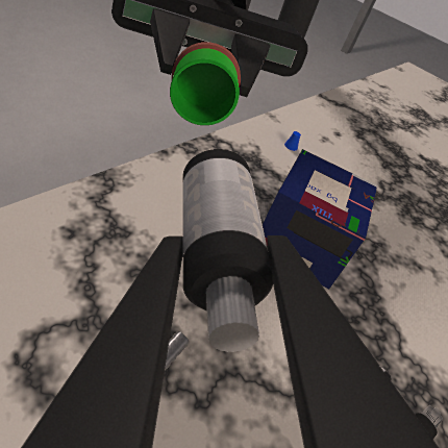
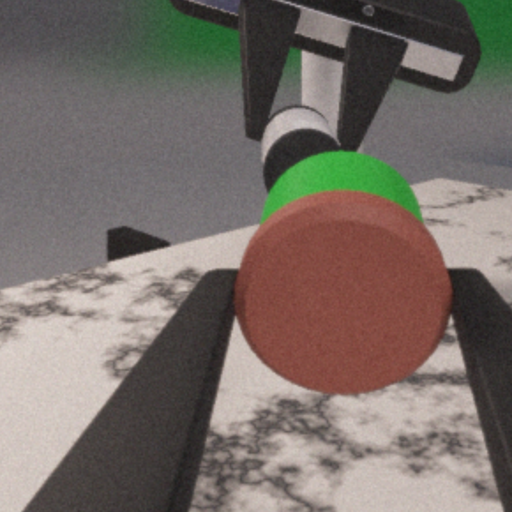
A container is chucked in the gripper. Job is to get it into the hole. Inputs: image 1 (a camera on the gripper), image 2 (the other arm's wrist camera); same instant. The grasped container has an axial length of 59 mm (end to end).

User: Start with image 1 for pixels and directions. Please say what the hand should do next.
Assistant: Swing the container's back end 5 deg left and 8 deg closer to the camera, pivoting on its leading end. Shift the container 6.2 mm left and 11.1 mm closer to the camera. Then push it straight in.
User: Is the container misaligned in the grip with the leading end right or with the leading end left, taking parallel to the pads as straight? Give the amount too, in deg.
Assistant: 4 deg left
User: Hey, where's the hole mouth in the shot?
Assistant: [204, 93]
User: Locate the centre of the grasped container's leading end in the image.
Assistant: [216, 173]
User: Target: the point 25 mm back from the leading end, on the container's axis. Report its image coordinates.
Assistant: [221, 226]
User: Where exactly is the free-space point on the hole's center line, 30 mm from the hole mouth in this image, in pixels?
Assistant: [201, 120]
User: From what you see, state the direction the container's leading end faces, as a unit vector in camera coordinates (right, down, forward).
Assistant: [-0.05, -0.56, 0.83]
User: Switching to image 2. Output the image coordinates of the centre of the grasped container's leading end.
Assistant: [307, 176]
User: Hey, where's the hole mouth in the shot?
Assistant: [341, 226]
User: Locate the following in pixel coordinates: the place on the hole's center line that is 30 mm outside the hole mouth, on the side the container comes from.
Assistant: [340, 168]
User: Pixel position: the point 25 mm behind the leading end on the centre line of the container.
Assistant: [301, 153]
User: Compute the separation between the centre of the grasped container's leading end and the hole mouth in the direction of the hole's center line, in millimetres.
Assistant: 48.6
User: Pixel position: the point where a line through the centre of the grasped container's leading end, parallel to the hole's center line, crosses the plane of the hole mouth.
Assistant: [297, 271]
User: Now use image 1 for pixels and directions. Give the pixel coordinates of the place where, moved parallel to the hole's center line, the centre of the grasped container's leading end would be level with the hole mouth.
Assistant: [217, 118]
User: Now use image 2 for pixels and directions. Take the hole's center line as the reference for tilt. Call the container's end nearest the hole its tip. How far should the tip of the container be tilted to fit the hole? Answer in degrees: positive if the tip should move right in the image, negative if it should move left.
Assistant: -6°
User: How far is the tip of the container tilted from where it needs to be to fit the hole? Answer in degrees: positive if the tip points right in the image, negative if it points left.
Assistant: +6°
